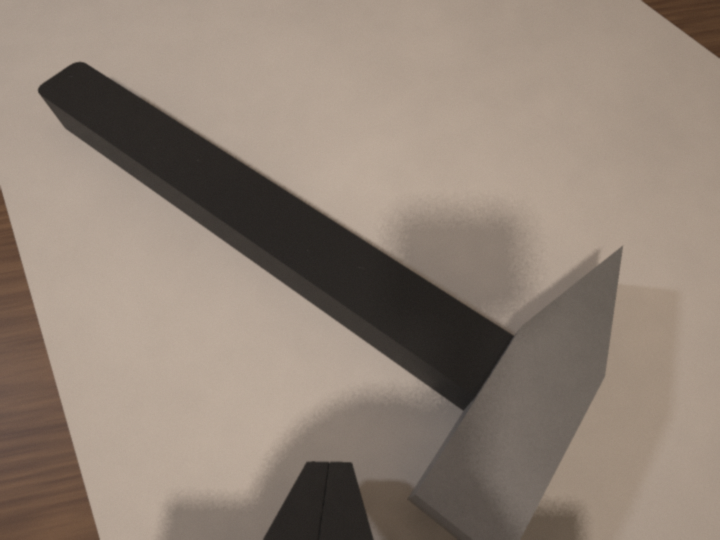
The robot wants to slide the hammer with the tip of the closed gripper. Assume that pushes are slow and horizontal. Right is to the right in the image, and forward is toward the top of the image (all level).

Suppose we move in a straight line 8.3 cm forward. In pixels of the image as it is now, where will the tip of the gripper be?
(336, 234)

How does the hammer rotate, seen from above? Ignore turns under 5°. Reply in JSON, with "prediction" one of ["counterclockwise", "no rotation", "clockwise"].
{"prediction": "clockwise"}
